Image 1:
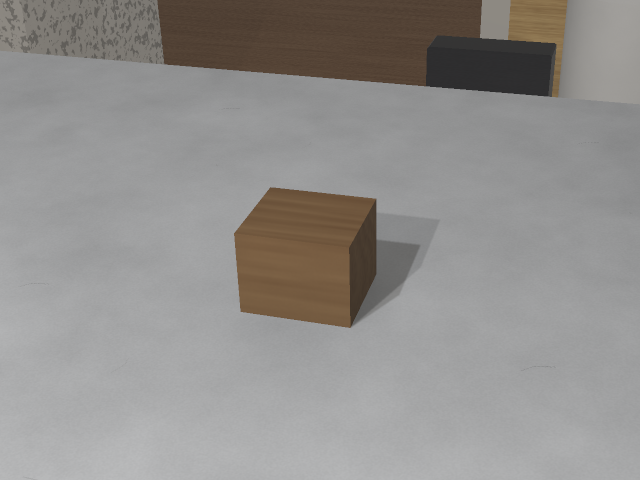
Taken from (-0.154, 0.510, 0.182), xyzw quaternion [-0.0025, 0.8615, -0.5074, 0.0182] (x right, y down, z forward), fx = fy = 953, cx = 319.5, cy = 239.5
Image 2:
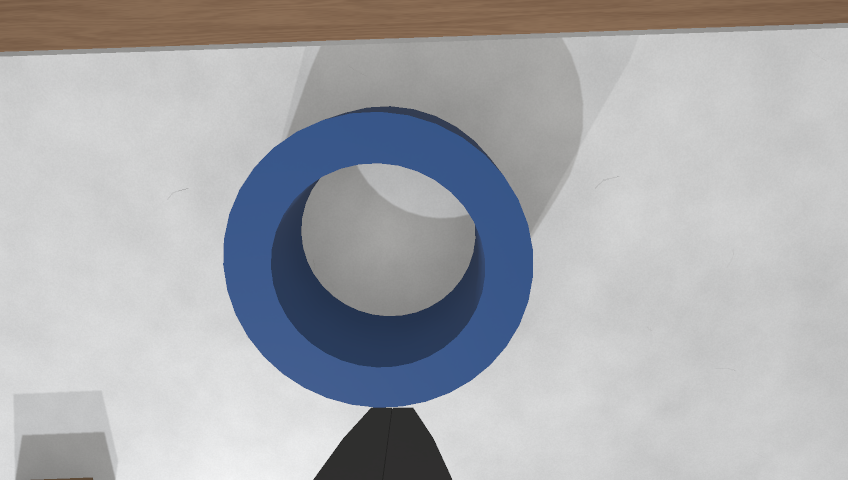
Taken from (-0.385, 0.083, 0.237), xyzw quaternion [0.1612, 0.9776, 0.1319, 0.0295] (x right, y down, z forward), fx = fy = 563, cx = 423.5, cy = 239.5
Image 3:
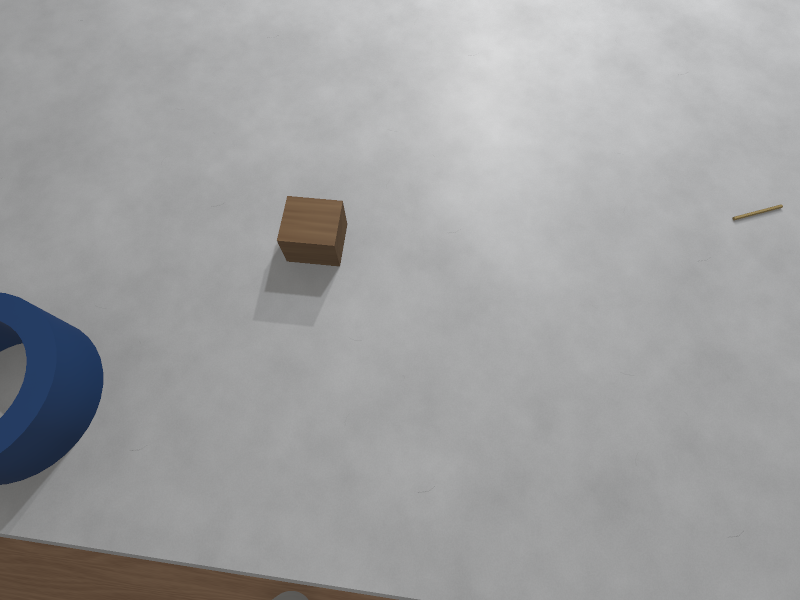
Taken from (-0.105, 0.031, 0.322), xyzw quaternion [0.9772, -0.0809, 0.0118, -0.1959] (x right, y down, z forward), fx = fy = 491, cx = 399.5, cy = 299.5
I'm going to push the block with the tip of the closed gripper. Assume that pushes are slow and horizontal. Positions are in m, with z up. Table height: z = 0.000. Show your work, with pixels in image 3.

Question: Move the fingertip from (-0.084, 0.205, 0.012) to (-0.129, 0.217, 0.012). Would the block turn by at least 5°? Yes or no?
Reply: Center of mass: (314, 231)
Path: (393, 241) to (329, 235)
The line of the push goes through the center of mass.
That leaves almost no lever to turn it.
Answer: No
